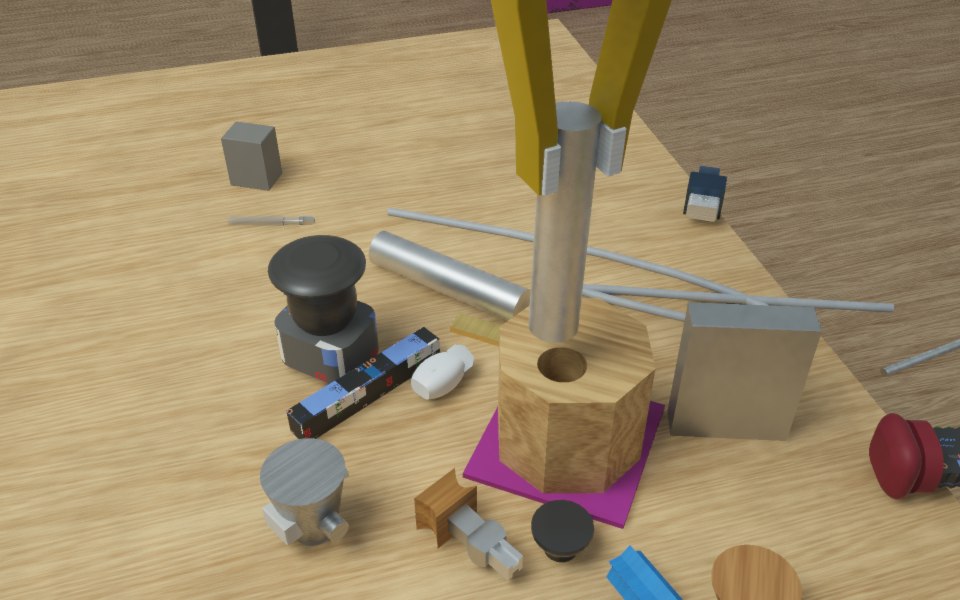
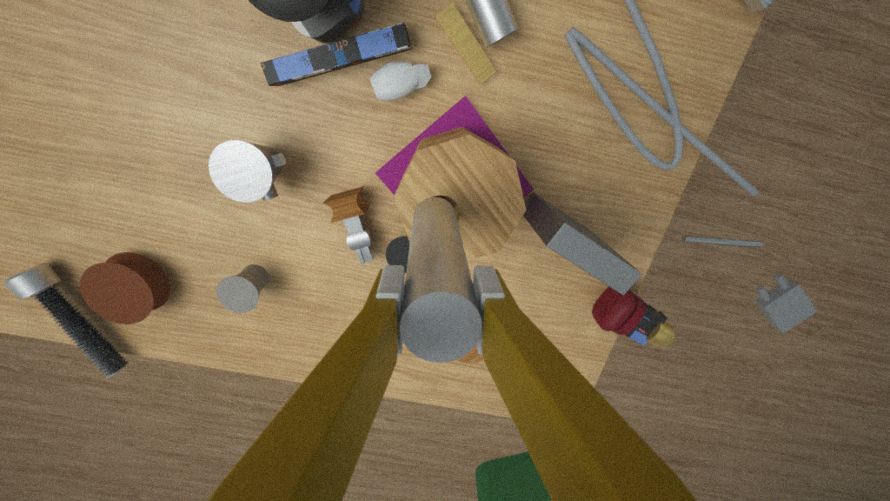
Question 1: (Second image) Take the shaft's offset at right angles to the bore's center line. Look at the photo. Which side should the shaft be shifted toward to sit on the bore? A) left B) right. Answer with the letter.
B
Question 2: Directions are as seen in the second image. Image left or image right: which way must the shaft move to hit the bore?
Image right
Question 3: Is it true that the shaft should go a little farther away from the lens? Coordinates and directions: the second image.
Yes
